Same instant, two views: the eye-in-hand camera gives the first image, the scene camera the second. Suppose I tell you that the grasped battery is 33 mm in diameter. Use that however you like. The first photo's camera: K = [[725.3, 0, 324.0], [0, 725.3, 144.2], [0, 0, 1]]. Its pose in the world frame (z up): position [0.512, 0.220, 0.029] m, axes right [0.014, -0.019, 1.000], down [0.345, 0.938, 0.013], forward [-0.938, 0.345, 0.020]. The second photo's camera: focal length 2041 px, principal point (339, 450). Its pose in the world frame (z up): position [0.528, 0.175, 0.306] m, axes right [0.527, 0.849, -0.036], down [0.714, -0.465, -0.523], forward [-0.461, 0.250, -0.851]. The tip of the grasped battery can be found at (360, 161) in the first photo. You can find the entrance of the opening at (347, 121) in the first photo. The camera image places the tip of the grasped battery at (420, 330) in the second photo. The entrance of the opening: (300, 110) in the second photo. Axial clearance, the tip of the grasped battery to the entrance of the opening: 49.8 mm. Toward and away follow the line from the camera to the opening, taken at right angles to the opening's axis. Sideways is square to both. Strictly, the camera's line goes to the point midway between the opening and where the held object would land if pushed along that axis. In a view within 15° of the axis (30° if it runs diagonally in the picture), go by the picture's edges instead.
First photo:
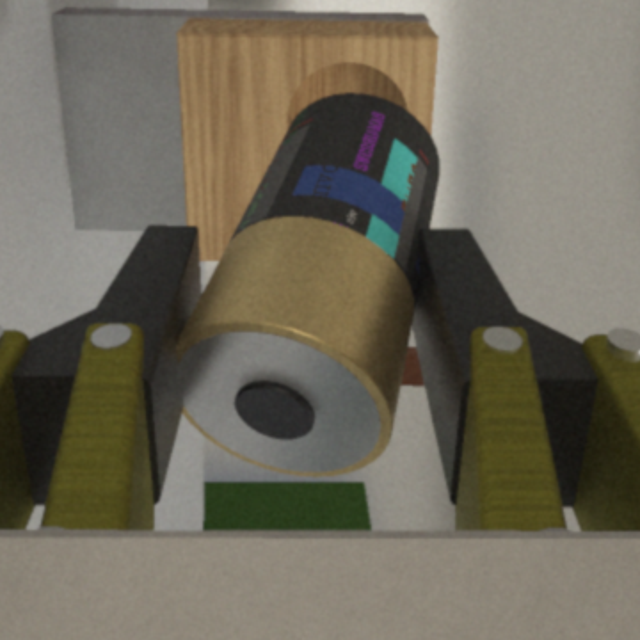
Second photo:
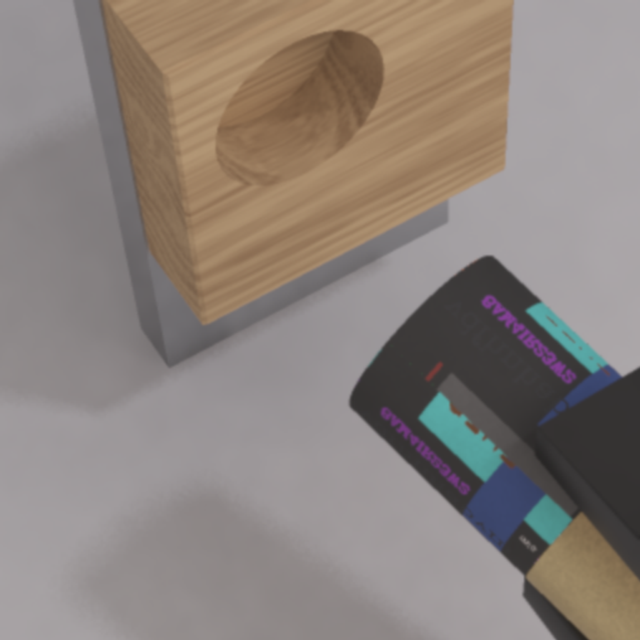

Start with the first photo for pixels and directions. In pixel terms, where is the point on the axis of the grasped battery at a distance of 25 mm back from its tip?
(333, 239)
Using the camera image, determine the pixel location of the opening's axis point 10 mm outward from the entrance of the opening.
(349, 134)
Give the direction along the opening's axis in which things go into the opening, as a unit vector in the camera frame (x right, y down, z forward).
[-0.01, -0.35, 0.94]
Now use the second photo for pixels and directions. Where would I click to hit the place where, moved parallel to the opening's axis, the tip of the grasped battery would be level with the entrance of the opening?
(260, 129)
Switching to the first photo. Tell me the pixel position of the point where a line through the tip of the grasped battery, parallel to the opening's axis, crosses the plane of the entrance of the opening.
(349, 94)
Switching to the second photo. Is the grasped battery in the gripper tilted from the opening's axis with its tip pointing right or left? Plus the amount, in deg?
8° left
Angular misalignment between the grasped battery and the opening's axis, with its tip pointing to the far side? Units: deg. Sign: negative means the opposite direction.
-18
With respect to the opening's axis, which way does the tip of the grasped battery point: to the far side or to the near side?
near side
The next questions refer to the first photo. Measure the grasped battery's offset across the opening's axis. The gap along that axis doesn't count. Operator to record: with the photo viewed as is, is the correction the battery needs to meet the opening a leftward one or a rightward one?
Leftward
